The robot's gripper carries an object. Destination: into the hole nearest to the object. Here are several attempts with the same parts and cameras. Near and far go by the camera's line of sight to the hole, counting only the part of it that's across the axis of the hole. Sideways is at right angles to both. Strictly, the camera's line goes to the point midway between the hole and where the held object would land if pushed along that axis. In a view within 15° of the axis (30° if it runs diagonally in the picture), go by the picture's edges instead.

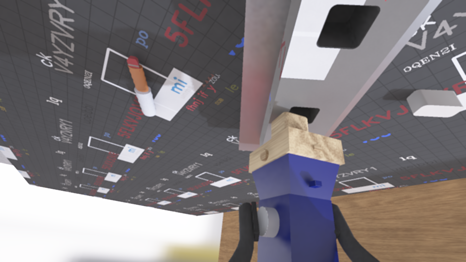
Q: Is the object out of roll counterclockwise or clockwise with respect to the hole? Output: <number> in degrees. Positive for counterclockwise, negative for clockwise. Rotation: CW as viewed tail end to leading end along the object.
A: -21
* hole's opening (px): [301, 115]

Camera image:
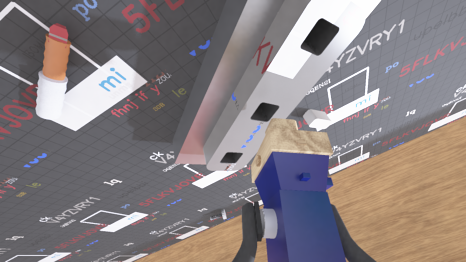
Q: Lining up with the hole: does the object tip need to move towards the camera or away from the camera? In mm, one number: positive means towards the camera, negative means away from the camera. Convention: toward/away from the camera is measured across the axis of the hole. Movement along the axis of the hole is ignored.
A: -3.6
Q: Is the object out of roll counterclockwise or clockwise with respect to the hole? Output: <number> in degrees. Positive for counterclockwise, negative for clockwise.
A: +19
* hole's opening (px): [264, 112]

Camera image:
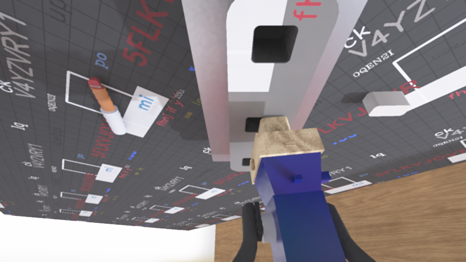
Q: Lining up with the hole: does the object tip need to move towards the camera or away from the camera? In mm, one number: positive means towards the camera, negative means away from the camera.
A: -1.2
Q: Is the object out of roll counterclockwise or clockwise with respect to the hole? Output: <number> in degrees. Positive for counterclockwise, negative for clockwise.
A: 0
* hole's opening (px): [258, 125]

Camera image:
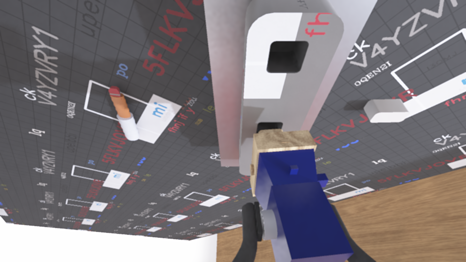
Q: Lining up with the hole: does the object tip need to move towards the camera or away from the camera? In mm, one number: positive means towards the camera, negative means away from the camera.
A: +1.7
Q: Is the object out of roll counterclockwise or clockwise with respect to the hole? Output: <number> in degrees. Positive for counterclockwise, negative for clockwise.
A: 0
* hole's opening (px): [268, 129]

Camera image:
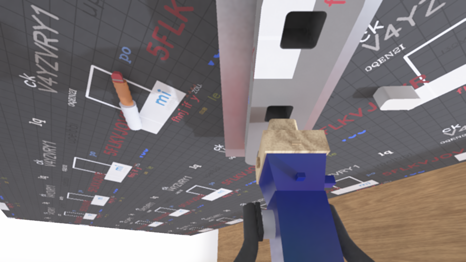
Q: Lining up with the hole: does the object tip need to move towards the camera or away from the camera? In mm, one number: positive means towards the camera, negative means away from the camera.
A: 0.0
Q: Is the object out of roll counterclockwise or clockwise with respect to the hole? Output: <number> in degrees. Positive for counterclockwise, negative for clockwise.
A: 0
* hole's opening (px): [278, 114]

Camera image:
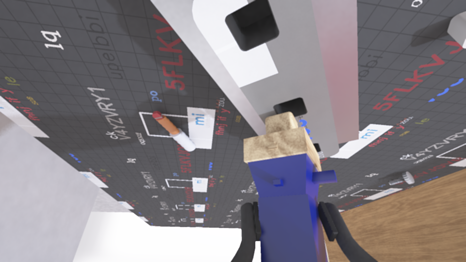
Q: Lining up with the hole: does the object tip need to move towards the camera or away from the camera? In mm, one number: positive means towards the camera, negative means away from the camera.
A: +4.8
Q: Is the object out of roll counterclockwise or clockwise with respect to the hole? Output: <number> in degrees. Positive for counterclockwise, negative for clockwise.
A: +1
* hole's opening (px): [290, 109]

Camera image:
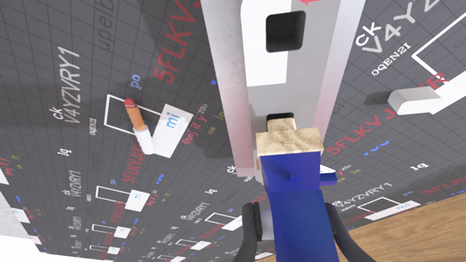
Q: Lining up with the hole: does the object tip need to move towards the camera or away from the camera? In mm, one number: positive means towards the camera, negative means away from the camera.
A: 0.0
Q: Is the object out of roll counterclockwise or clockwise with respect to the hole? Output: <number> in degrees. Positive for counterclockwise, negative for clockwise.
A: +2
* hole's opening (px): [279, 122]

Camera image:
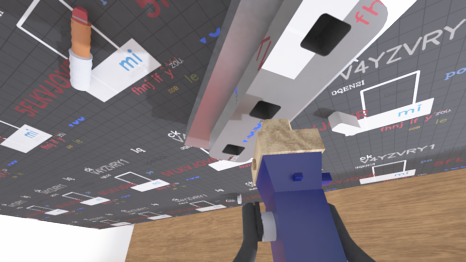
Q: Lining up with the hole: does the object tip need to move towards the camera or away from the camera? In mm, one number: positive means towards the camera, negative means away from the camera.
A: +1.5
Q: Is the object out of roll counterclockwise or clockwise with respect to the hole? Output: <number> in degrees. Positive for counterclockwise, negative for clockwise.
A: +22
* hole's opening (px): [264, 111]
